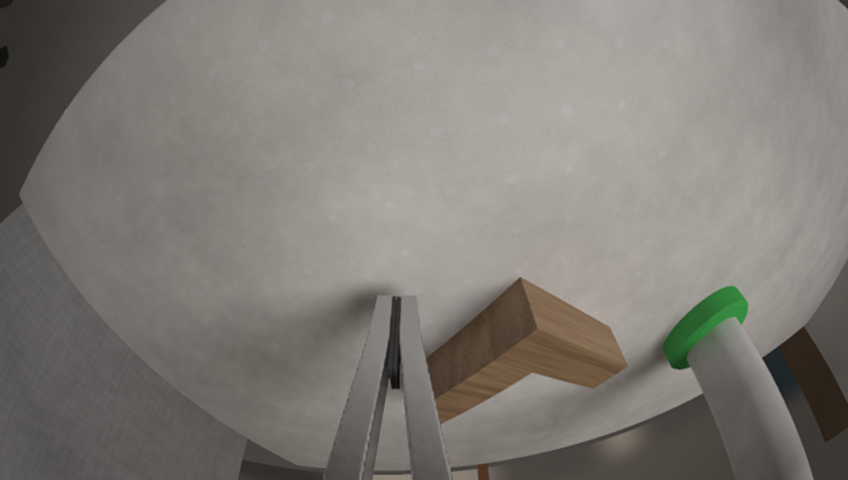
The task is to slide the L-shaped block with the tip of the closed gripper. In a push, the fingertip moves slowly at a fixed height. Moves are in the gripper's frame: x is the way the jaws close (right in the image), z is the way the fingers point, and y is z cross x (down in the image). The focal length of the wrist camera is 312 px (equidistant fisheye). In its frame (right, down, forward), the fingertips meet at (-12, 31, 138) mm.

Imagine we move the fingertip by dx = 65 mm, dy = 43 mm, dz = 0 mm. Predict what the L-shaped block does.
It slides along with almost no turn.

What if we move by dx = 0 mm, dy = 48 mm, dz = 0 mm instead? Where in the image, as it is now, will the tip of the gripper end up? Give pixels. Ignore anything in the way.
(402, 363)

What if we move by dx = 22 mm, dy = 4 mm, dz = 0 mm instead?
(445, 314)

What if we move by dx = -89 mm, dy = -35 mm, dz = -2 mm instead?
(199, 249)

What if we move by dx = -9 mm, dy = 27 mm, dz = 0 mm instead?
(384, 343)

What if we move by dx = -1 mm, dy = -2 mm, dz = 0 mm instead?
(396, 305)

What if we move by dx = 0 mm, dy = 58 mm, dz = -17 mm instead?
(402, 397)
